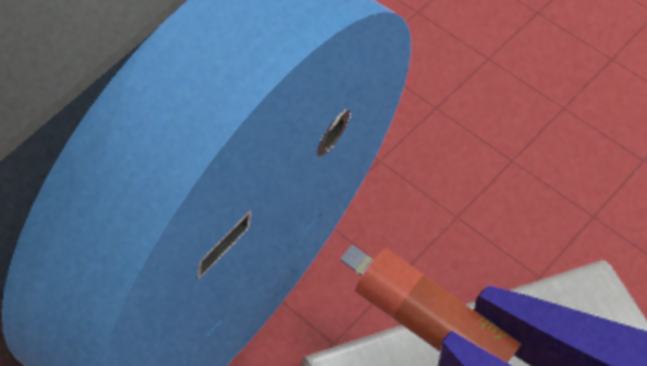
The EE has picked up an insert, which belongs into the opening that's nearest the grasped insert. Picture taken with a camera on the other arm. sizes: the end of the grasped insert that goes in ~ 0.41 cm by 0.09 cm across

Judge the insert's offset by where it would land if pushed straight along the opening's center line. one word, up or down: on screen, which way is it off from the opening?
down
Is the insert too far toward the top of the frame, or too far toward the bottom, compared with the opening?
Too far toward the bottom
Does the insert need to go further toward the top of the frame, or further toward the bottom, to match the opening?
Further toward the top
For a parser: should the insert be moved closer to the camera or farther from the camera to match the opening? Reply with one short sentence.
It should be moved closer to the camera.
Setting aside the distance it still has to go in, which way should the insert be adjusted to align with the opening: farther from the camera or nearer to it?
Nearer
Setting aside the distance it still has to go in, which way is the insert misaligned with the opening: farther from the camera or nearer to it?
Farther
